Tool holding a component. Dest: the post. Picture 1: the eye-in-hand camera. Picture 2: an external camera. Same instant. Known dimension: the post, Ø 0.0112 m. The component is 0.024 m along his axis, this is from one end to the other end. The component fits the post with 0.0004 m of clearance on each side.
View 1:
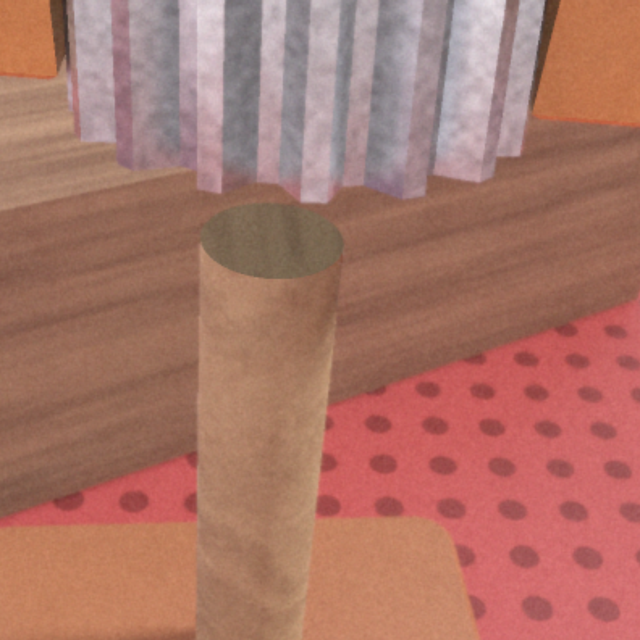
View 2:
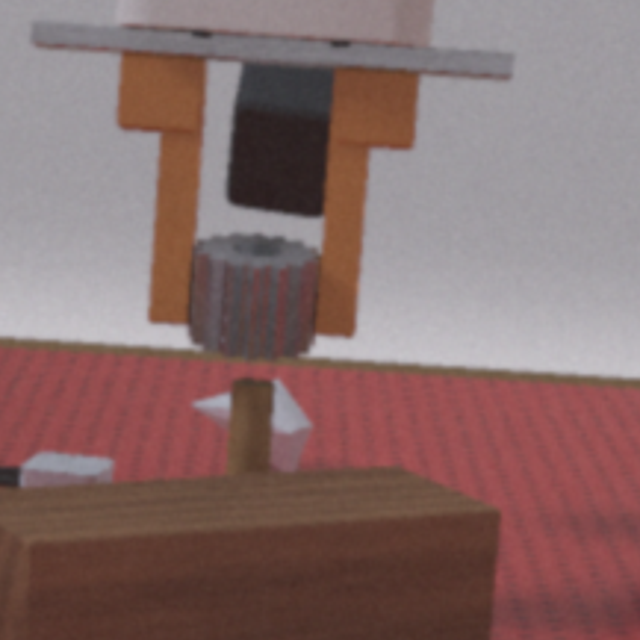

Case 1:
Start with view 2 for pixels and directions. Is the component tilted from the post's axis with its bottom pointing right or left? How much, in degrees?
Left, 1°

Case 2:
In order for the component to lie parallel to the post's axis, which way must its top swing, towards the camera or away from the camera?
Away

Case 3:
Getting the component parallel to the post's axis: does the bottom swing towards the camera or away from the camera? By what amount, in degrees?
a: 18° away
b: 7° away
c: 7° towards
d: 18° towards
c

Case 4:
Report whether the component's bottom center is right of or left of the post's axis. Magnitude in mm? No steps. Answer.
Left, 1.4 mm

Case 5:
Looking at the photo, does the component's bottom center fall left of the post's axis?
Yes
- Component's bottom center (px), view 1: [299, 116]
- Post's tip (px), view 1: [272, 239]
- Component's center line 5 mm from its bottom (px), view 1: [302, 45]
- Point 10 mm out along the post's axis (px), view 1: [279, 120]
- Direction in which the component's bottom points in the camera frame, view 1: [-0.06, 0.85, 0.52]
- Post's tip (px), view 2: [253, 382]
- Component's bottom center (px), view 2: [250, 341]
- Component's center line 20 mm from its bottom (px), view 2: [256, 264]
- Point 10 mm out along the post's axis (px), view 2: [256, 343]
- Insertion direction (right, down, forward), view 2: [-0.06, 0.97, 0.24]
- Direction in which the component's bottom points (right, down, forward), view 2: [-0.07, 0.93, 0.36]
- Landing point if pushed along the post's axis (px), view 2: [248, 382]
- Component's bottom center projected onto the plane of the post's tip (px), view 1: [290, 240]

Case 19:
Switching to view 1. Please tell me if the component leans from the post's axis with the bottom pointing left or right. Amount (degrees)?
Right, 1°

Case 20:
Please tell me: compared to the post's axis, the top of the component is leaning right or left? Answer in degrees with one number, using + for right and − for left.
-1
